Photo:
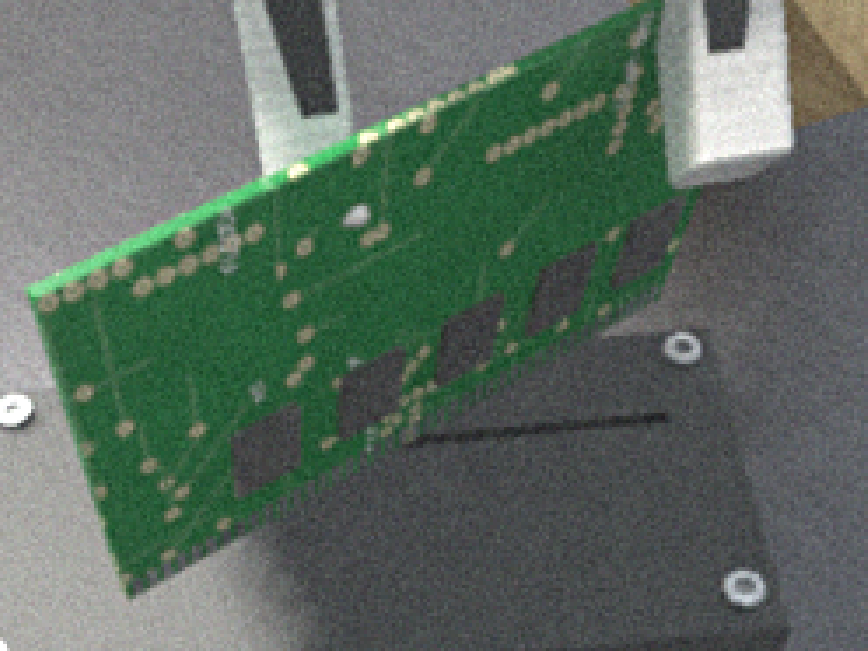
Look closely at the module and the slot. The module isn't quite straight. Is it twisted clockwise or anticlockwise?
anticlockwise
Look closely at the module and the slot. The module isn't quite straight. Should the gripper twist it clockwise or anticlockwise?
clockwise
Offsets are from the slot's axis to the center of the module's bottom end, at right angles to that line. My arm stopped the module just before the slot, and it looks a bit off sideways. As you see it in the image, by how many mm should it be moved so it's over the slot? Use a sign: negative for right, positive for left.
+4.4 mm
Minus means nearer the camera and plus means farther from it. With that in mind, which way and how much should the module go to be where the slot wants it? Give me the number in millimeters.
+11.4 mm
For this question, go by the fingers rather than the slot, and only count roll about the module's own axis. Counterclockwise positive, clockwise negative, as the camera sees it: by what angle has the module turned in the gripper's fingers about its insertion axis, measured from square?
26°
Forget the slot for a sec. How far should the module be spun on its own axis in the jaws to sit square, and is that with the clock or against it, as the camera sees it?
26 degrees with the clock
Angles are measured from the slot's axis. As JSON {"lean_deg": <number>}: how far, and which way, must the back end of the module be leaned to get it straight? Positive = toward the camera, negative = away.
{"lean_deg": -5}
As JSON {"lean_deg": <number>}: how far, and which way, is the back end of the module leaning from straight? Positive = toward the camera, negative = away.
{"lean_deg": 5}
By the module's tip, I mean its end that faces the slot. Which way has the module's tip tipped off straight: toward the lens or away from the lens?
Away from the lens, by 5°.
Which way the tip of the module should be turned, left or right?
It should be turned to the right.
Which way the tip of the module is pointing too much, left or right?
It points too much to the left.
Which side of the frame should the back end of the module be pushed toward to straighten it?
Left
